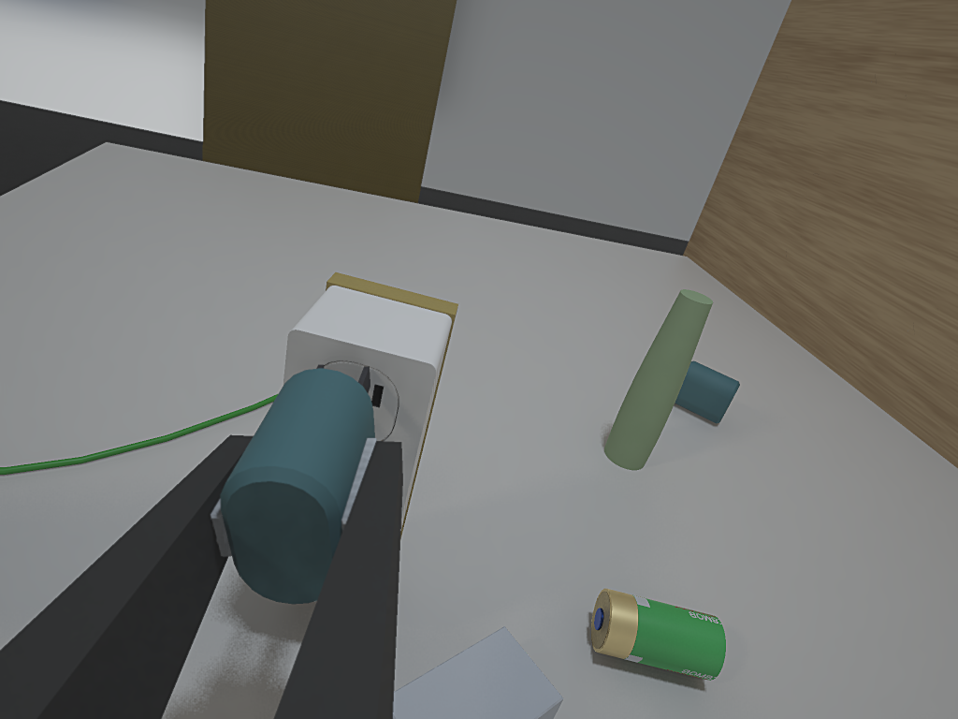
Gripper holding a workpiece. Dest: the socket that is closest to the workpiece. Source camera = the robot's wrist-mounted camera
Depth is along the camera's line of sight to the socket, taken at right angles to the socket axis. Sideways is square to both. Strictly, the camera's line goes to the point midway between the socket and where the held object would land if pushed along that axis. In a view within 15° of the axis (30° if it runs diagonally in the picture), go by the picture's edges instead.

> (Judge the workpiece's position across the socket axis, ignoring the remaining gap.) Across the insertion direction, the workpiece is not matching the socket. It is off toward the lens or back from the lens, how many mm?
Toward the lens, 4.1 mm.
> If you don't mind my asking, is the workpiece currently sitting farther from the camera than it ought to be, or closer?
closer
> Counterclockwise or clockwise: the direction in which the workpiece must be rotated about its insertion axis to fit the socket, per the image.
clockwise
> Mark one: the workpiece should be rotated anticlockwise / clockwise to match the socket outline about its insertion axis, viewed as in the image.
clockwise
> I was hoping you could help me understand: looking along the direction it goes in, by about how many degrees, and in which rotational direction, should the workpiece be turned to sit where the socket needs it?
12° clockwise
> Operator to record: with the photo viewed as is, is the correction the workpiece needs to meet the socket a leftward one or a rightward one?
Rightward
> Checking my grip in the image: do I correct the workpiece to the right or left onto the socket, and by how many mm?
Right, 3.7 mm
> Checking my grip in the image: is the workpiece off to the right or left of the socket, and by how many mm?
Left, 3.7 mm
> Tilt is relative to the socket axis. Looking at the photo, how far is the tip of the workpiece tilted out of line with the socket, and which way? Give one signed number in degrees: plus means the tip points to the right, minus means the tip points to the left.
-4°
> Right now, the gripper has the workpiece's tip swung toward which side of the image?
Left
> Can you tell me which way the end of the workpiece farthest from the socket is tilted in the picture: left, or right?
Right
